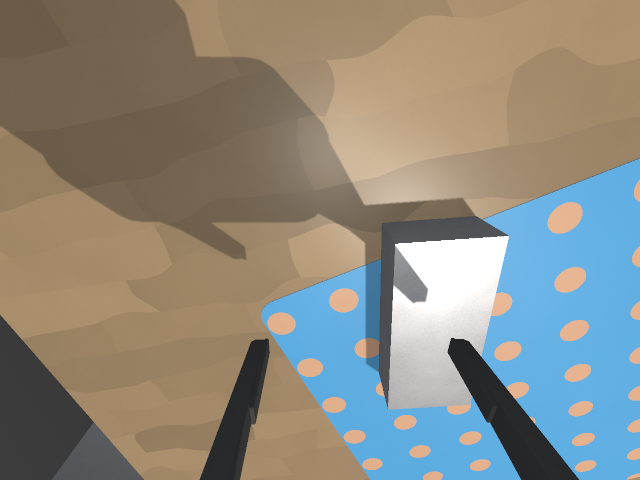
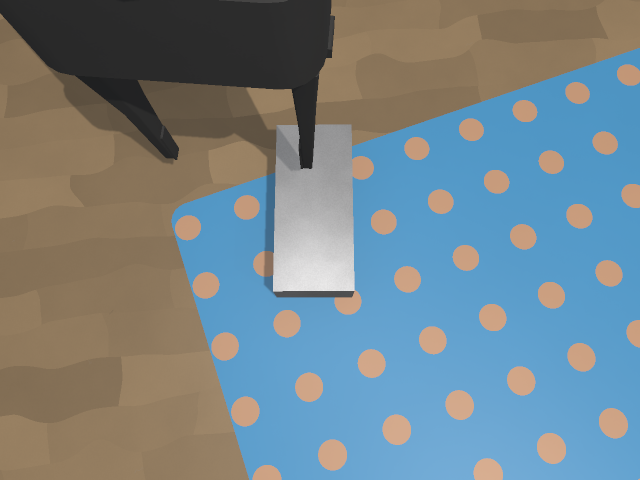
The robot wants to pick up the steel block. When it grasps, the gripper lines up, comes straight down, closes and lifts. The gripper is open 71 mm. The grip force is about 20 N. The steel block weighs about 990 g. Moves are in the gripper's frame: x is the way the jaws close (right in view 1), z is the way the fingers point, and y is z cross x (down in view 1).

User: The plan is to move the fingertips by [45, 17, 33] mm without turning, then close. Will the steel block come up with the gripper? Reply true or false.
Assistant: true
